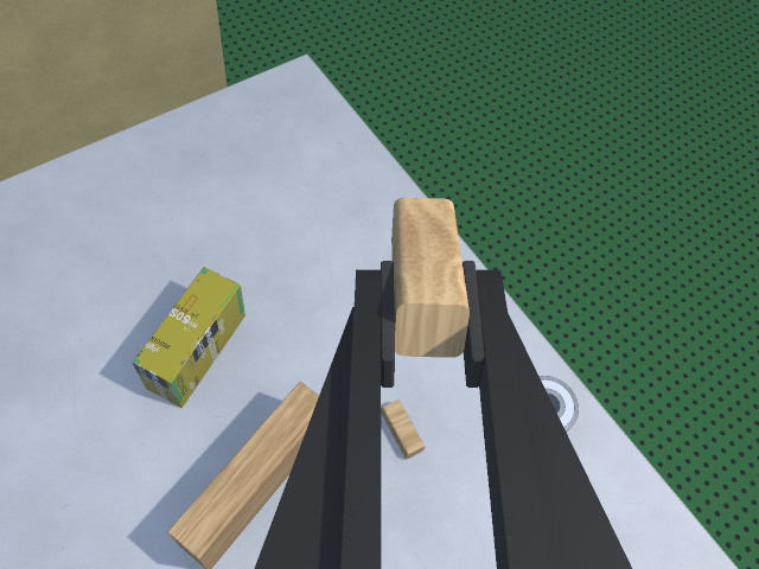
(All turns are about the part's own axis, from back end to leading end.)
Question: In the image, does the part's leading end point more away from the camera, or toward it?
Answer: Away
